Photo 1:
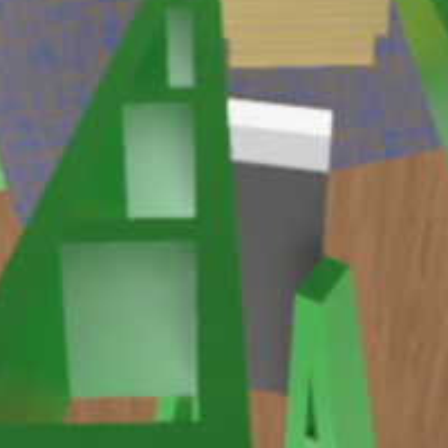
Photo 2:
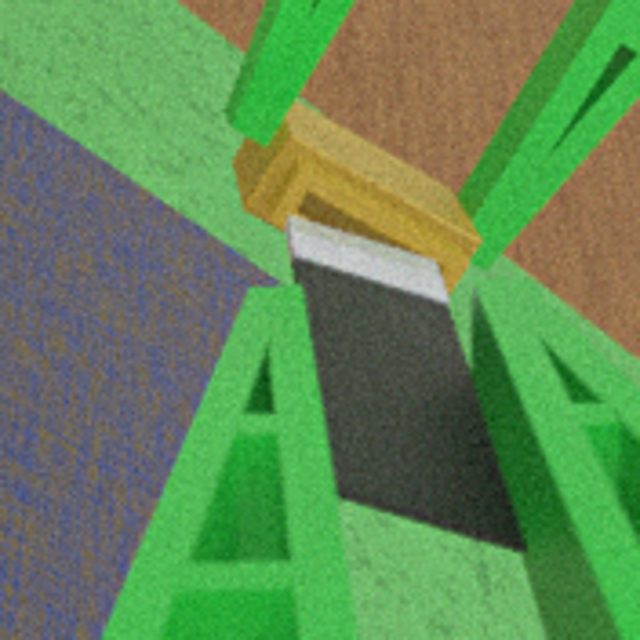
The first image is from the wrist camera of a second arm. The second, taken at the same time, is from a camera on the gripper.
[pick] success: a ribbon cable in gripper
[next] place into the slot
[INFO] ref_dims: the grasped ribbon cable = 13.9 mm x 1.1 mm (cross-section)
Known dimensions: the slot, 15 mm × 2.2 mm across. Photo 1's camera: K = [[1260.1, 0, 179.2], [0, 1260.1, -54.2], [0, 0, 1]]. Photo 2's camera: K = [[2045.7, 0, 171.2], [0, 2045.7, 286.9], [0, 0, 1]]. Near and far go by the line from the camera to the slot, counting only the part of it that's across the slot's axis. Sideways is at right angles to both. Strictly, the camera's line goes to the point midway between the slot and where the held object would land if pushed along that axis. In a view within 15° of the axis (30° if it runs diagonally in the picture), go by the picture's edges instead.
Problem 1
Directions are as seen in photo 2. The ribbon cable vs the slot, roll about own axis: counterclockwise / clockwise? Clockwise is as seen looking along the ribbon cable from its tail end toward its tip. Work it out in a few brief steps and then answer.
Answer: Across its tip, its midline runs from [286, 220] to [433, 266]
Matched to the slot, that would run from [293, 206] to [426, 280]
So it's rolled about 12° counterclockwise
Answer: Counterclockwise
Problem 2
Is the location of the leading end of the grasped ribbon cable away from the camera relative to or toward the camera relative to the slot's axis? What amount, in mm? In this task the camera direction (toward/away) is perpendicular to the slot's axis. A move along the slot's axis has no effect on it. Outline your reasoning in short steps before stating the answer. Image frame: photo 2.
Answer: Photo 2: tip at [360, 243], slot at [370, 242]
Photo 1: tip at [279, 102], slot at [299, 54]
Let g be the gap along the axis, d the offset away from photo 2's camera, and s the offset to the right in photo 2
s ≈ -0.9 mm
In photo 2 it looks -0.2 mm out along the axis: 0.32 g + 0.95 d + 0.01 s = -0.2
In photo 1 it looks 6.5 mm out along the axis: 0.86 g - 0.34 d + 0.38 s = 6.5
Solving: g = 7.0 mm, d = -2.5 mm
Answer: Toward, 2.5 mm
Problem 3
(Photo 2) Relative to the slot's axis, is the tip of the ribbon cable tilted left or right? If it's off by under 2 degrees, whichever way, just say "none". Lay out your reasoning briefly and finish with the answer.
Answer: Tip at [360, 243]
50 mm back along its center line: [419, 492]
If it were straight, that would be at [450, 467]
The difference has a component of 38.4 px left
At about 15.18 px/mm, that's 38.4 / 15.18 = 2.5 mm
Its tail end leans asin(2.5 / 50) = 3° that way, so its tip points right
Answer: Right
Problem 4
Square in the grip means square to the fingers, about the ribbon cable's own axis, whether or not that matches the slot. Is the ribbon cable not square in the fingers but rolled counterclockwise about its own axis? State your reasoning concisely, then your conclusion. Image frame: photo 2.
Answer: Across its tip, its midline runs from [286, 220] to [433, 266]
Square in the fingers, that would run from [282, 246] to [438, 241]
So it's rolled about 20° clockwise
Answer: No
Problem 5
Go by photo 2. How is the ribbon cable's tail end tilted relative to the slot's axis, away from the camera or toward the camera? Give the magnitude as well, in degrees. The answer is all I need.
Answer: Away, 1 degree
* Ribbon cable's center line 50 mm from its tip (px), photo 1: [270, 371]
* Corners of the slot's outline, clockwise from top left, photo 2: [307, 193], [444, 270], [431, 289], [295, 213]
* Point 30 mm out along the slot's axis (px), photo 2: [417, 353]
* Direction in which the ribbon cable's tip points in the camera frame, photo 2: [0.01, -0.35, 0.94]
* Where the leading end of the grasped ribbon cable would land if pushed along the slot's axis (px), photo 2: [351, 221]
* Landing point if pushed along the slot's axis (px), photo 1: [280, 58]
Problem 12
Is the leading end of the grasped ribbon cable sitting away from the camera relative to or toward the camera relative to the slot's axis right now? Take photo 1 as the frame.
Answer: Toward
